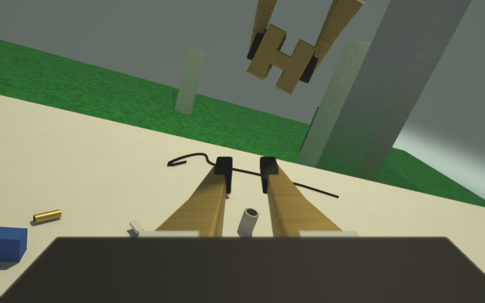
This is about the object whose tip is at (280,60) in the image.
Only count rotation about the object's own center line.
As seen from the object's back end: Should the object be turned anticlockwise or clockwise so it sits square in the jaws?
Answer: clockwise

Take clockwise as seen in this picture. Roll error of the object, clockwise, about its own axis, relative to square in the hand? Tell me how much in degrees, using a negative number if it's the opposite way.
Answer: 4

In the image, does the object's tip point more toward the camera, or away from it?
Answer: toward
